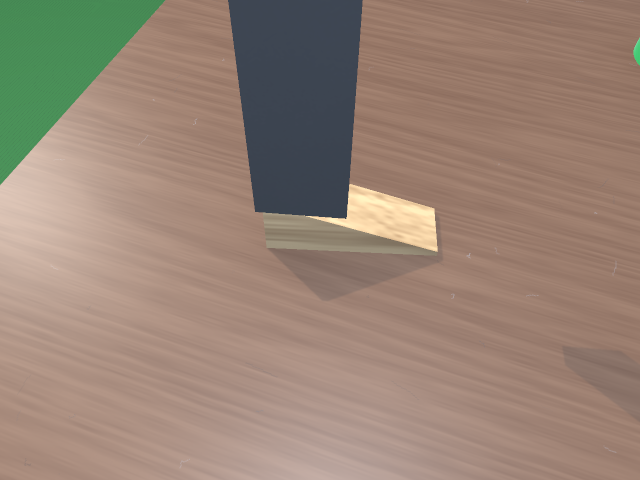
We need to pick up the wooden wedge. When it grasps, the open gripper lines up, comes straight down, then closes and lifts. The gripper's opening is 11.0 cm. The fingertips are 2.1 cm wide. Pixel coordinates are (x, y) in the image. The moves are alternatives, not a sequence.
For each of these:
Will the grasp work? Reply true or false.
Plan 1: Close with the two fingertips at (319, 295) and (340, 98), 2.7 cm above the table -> false
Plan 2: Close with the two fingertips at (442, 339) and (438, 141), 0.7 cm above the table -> false
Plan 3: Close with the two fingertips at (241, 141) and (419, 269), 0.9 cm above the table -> false
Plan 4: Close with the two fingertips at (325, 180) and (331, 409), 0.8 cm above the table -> true
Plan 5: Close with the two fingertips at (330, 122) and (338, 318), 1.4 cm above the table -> true
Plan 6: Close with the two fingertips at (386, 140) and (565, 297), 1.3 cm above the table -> false
